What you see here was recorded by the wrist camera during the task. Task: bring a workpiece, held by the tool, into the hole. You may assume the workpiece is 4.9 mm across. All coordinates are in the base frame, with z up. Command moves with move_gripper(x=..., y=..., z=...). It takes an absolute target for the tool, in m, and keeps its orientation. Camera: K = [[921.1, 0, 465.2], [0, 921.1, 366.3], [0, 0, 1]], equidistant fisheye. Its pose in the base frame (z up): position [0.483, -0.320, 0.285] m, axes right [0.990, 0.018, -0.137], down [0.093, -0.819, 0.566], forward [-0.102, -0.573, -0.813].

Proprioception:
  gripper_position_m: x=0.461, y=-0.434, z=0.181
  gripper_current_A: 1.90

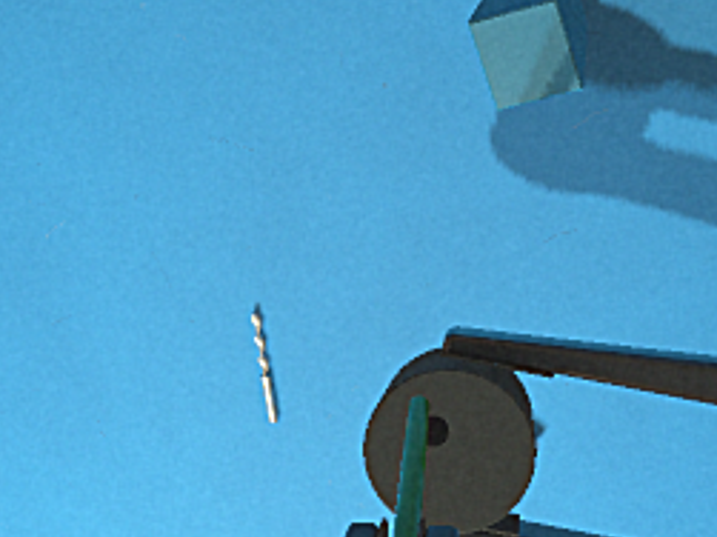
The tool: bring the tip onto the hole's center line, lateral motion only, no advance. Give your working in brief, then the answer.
Now at x=0.461, y=-0.434, z=0.181
Move by x=0.003, y=-0.009, z=0.004
x: 0.461 + 0.003 = 0.464
y: -0.434 - 0.009 = -0.443
z: 0.181 + 0.004 = 0.185
So: move_gripper(x=0.464, y=-0.443, z=0.185)
